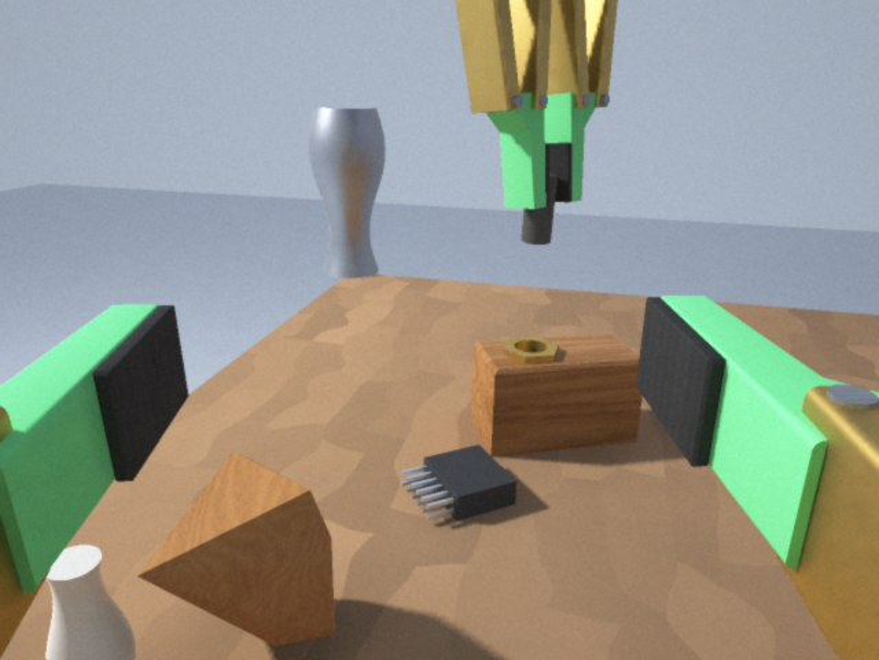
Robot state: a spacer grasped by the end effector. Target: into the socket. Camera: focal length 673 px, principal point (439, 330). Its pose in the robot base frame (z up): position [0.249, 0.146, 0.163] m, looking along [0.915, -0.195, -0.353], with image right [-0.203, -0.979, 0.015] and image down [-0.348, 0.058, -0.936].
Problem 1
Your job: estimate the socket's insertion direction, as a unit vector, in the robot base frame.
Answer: [0.00, 0.00, -1.00]
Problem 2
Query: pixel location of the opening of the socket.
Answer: (531, 346)
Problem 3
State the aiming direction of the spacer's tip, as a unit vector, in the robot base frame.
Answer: [0.05, 0.01, -1.00]
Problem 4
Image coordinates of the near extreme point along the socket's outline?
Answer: (530, 352)
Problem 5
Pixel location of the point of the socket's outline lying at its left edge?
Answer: (514, 345)
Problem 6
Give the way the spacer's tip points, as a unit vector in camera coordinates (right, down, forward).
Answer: [-0.03, 0.92, 0.40]
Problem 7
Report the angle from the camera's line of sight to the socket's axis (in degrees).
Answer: 68°
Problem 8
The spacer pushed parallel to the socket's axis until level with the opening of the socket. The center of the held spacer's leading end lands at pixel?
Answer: (528, 345)
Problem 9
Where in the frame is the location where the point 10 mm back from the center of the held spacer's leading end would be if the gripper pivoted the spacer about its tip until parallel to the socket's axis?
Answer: (537, 218)
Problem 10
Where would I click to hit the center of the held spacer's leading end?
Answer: (535, 240)
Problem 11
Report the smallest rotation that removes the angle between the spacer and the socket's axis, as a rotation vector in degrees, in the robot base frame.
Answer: [0, 3, 0]
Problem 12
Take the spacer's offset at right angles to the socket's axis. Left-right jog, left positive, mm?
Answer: -1 mm
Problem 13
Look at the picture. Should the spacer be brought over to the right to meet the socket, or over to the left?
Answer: right
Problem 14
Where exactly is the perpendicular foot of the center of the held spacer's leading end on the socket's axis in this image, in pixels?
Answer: (538, 241)
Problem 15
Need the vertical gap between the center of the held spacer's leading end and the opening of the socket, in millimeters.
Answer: 50 mm
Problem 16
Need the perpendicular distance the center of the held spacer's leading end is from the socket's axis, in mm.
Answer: 1 mm
